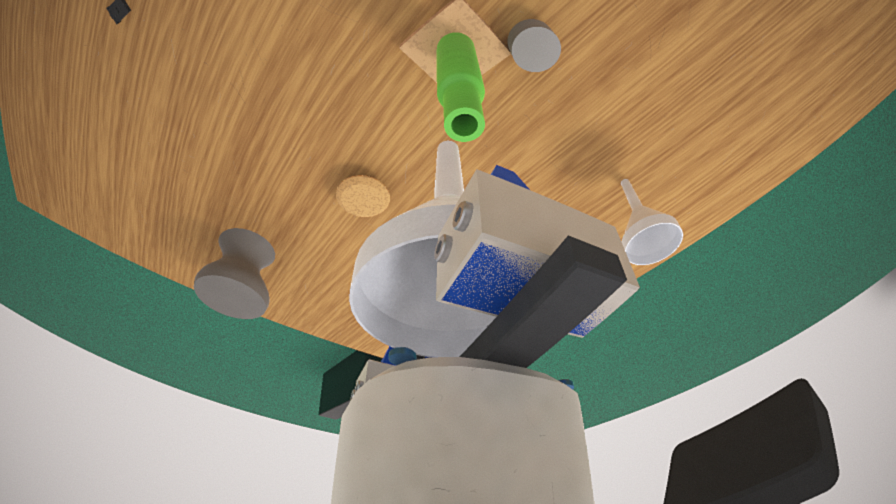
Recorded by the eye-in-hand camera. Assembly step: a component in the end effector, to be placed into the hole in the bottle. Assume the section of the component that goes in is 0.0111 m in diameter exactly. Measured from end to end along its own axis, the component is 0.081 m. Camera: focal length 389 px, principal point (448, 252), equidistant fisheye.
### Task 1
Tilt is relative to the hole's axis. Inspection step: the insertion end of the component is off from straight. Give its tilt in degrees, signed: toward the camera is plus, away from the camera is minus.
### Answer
-5°

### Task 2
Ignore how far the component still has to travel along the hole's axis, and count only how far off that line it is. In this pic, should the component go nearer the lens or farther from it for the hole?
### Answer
Farther

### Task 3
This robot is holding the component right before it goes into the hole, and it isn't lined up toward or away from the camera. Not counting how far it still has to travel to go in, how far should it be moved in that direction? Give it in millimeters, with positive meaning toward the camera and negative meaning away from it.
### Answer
-4 mm

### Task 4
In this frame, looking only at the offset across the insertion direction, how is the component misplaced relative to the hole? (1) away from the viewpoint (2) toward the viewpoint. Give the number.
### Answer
2

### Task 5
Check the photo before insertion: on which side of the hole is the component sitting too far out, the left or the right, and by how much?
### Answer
The left, 8 mm

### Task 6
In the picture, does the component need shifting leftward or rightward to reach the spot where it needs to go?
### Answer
It needs shifting rightward.
